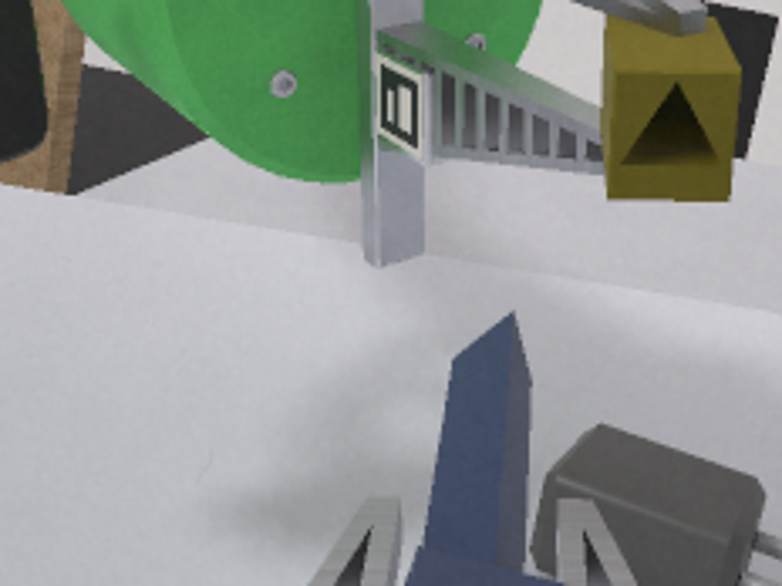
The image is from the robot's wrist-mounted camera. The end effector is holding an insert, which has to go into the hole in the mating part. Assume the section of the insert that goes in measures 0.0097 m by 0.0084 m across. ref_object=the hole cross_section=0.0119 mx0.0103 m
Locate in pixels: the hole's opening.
(673, 137)
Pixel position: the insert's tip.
(499, 349)
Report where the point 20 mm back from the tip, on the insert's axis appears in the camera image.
(489, 460)
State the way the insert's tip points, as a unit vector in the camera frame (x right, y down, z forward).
[0.02, -0.37, 0.93]
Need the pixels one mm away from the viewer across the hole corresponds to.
8.1
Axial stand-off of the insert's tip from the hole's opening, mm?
7.6 mm
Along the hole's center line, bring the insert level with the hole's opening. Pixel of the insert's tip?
(502, 316)
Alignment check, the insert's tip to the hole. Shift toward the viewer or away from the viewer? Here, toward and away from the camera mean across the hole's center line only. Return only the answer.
toward
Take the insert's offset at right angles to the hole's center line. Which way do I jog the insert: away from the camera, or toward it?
toward
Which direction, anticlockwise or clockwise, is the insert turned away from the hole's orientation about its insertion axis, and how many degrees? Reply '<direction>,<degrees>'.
clockwise,16.7
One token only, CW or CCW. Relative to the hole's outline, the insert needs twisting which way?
CCW
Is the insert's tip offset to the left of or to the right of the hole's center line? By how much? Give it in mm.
21.2 mm left
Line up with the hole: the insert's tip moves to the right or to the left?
right
